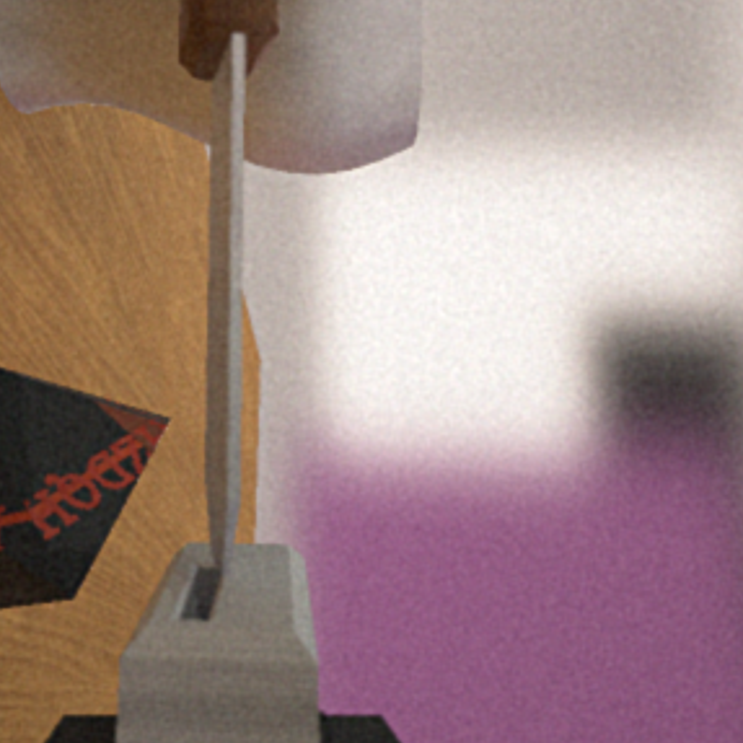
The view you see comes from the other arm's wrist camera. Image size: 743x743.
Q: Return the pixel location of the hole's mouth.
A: (202, 587)
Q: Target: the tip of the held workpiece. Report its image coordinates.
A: (219, 566)
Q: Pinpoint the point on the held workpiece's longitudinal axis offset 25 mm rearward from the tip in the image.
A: (222, 329)
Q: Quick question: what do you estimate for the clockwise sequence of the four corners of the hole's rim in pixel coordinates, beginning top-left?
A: (197, 562), (222, 563), (208, 619), (176, 618)
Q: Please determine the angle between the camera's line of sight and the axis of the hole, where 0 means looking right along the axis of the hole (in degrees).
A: 77 degrees
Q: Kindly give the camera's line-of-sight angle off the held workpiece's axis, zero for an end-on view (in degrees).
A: 78 degrees
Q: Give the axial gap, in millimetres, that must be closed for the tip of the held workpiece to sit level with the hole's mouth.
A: 1 mm
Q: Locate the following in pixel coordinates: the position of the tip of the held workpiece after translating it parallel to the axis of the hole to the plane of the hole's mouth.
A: (219, 572)
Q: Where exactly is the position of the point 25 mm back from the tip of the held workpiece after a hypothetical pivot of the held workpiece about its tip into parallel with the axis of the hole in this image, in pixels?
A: (222, 329)
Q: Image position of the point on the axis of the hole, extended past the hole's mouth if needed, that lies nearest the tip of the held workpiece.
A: (202, 581)
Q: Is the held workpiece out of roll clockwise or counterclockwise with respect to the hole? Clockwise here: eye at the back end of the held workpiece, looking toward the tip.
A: Counterclockwise
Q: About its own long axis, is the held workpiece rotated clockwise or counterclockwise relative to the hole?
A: Counterclockwise
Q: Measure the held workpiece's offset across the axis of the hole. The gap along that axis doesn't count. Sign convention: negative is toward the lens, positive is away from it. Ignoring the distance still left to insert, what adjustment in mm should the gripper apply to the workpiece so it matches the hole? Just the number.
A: -6
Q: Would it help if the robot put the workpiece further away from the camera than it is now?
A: No
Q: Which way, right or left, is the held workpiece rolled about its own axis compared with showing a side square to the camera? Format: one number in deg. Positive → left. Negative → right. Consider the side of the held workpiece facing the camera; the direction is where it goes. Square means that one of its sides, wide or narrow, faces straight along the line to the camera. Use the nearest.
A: -8
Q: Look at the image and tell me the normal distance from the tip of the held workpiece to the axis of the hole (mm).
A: 7 mm
